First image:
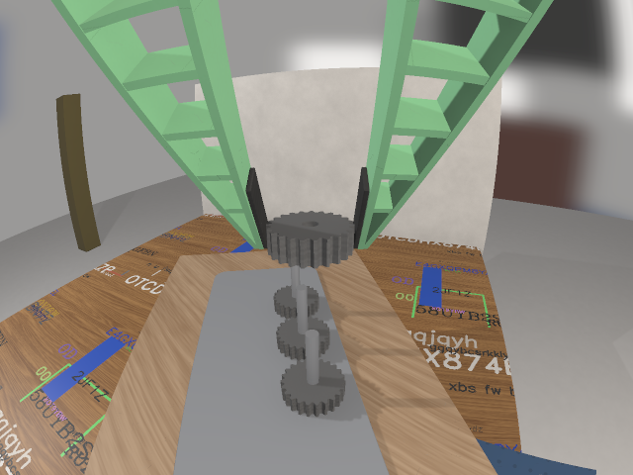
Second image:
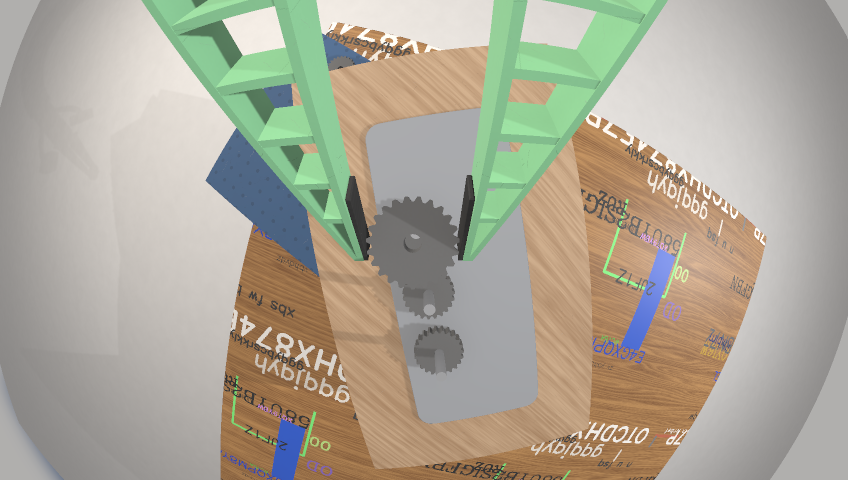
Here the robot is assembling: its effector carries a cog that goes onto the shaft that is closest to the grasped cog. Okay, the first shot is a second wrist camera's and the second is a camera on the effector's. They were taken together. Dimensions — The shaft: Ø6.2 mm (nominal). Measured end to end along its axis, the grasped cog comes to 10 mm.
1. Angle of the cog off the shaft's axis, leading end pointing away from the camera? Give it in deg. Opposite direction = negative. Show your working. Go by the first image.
If it were straight, the cog would be seen about 66° from end-on
It's seen about 66° from end-on
Its rear end leans 66 - 66 = 0°
Answer: 0
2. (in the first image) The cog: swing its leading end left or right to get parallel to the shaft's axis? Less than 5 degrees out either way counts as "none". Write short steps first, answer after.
Leading end at (310, 248)
10 mm back along its center line: (310, 224)
If it were straight, that would be at (310, 224)
The difference has a component of 0.0 px right
At about 2.72 px/mm, that's 0.0 / 2.72 = 0.0 mm
Its rear end leans asin(0.0 / 10) = 0° that way
Answer: none
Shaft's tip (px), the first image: (311, 333)
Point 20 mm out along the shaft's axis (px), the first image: (311, 296)
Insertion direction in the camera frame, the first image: [0.00, 0.94, 0.35]
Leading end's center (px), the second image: (413, 240)
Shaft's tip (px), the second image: (416, 232)
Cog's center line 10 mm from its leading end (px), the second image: (412, 243)
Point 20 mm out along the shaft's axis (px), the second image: (415, 235)
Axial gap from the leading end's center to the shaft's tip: 41.2 mm
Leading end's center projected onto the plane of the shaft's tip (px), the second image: (416, 233)
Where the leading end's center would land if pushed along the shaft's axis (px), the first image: (311, 333)
